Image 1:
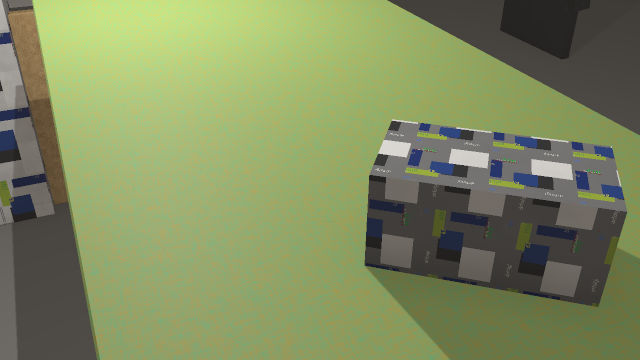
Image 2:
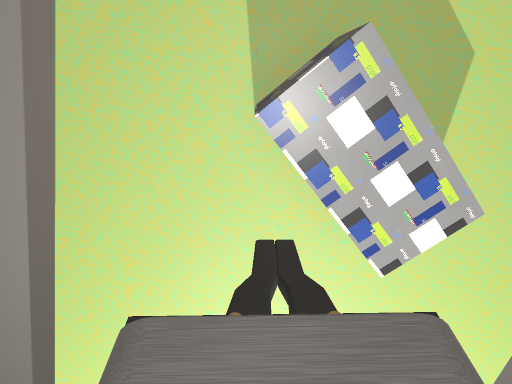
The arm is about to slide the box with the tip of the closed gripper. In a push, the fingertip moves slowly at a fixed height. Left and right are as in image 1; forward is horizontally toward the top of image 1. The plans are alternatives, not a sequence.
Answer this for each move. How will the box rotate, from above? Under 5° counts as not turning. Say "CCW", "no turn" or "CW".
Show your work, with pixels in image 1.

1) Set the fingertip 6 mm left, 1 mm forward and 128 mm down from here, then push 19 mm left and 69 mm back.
Center of mass: [487, 206]
Path: [540, 148] to [542, 188]
Looking along the push, its line passes 40 mm left of the center of mass.
Pushing on the left turns it clockwise.
Answer: CW

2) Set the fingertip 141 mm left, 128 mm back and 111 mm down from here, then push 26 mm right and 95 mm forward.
Center of mass: [487, 206]
Path: [411, 211] to [428, 149]
Looking along the push, its line passes 55 mm left of the center of mass.
Pushing on the left turns it clockwise.
Answer: CW
